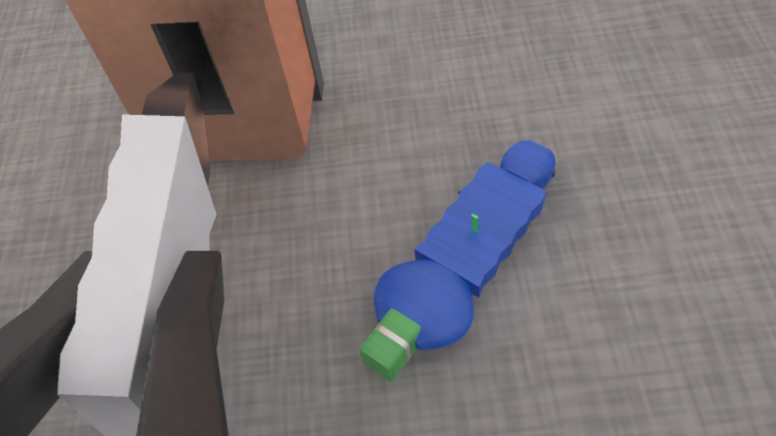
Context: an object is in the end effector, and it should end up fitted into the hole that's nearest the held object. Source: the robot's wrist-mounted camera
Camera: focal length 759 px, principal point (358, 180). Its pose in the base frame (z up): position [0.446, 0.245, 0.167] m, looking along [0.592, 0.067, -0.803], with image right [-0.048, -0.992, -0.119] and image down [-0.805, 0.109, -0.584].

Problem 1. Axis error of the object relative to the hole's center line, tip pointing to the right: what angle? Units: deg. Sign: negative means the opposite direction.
-2.4
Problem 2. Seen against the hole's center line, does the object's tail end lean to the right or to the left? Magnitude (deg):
Right, 2.4 degrees
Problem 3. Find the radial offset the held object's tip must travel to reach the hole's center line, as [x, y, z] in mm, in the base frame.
[0.0, 0.1, -0.3]
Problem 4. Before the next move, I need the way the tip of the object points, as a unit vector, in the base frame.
[0.99, -0.10, 0.06]
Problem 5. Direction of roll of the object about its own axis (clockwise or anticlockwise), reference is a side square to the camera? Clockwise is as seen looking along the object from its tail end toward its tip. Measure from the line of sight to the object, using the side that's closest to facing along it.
Anticlockwise
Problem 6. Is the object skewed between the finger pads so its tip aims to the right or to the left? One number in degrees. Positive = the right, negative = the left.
+2.3
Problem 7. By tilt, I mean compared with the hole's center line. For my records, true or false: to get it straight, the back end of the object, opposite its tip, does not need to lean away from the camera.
True
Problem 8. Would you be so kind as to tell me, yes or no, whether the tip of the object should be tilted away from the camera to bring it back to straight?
Yes
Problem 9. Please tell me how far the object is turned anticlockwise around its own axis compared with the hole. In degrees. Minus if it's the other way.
-7.0
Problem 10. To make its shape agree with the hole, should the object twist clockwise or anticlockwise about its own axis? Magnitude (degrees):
Anticlockwise, 7.0 degrees
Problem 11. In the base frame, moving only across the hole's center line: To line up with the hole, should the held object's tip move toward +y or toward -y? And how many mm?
+y, 0.1 mm
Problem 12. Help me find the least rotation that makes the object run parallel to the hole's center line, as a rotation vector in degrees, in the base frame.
[0, 3, -1]
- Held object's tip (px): (190, 89)
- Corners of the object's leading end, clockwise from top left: (177, 72), (193, 73), (202, 105), (187, 105)
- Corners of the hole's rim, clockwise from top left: (155, 26), (196, 24), (230, 111), (193, 113)
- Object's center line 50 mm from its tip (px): (150, 284)
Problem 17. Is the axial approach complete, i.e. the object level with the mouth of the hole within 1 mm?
No
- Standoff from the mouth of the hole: 6.0 mm
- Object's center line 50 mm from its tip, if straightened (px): (141, 277)
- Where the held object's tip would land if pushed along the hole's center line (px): (194, 71)
